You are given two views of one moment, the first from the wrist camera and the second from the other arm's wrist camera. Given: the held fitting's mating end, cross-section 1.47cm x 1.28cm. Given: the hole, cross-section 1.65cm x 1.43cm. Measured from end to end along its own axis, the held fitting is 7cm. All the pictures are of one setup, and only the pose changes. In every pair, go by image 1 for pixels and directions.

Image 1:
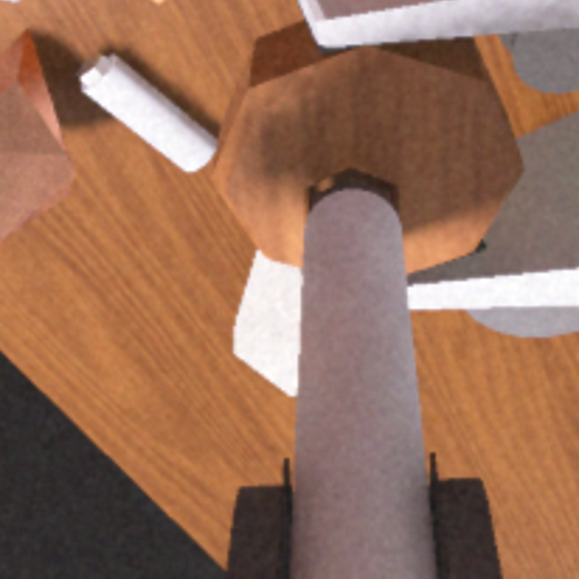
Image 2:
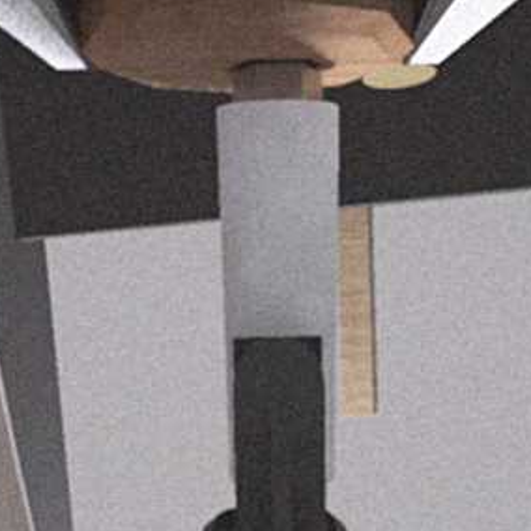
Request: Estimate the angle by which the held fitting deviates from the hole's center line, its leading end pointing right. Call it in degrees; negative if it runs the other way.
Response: 0

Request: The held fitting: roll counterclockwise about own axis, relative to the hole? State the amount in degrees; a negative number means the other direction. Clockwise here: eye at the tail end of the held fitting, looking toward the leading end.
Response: 0
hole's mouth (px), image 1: (351, 208)

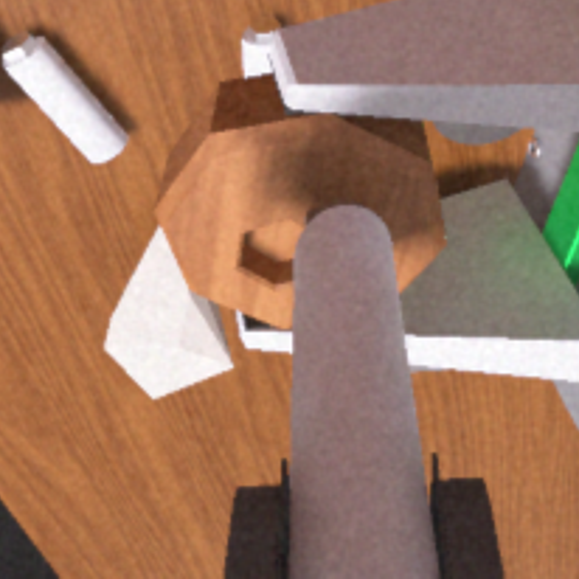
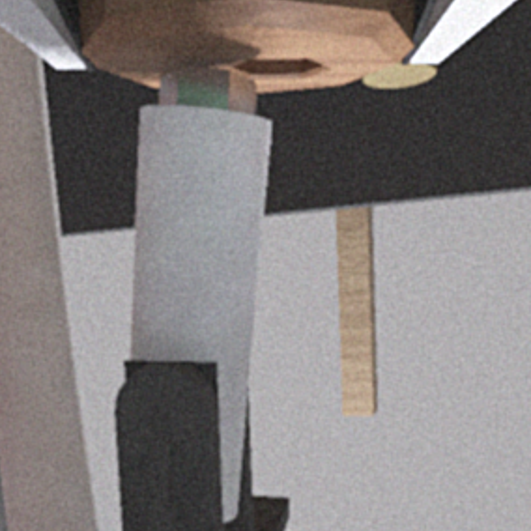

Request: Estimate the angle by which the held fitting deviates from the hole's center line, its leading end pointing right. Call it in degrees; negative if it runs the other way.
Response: -2

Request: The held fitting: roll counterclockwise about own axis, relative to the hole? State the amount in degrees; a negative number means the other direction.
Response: +2
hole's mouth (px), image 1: (282, 256)

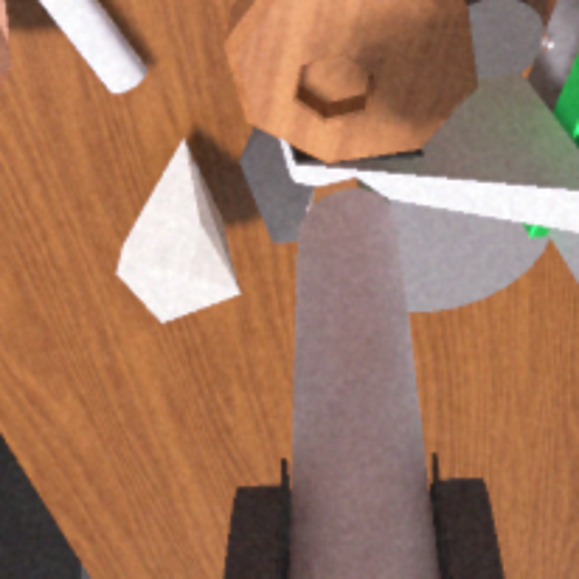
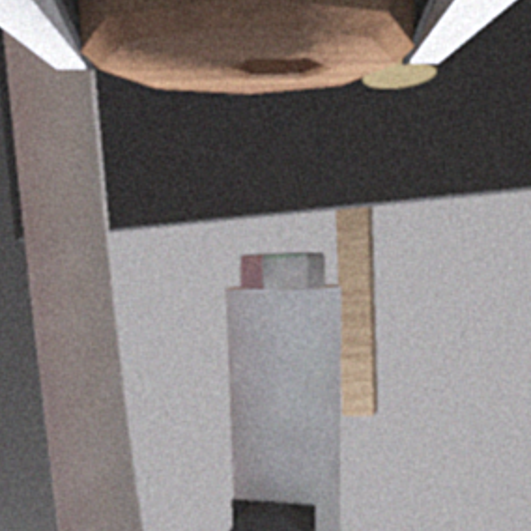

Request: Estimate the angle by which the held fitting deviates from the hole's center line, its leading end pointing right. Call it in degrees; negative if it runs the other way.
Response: -1

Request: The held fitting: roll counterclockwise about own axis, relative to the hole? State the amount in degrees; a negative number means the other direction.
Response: -1
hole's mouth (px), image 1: (334, 89)

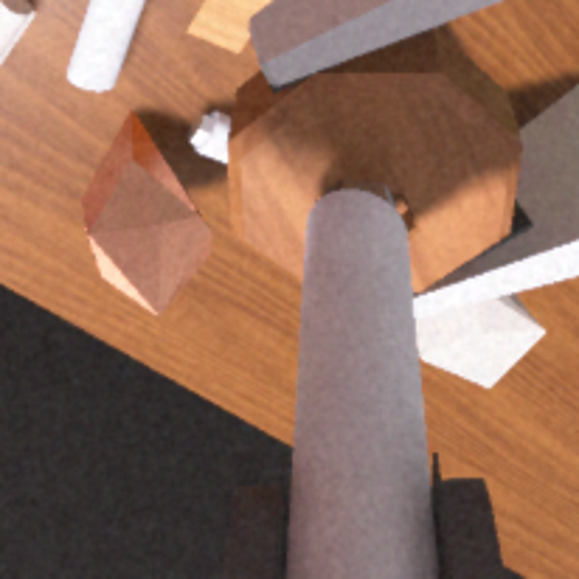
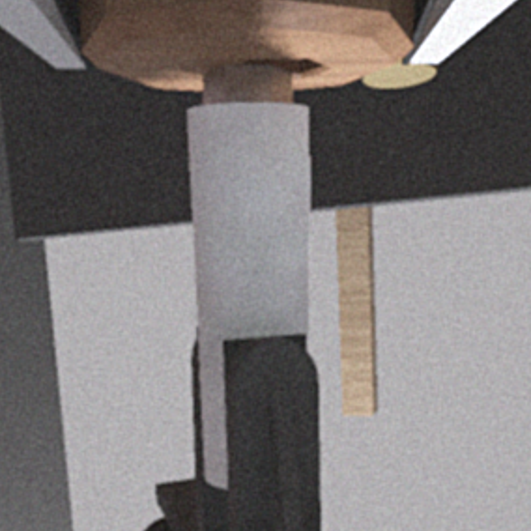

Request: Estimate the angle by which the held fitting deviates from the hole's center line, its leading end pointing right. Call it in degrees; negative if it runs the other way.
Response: +1

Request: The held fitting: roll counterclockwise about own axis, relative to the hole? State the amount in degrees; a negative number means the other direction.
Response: -1
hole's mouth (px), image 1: (367, 225)
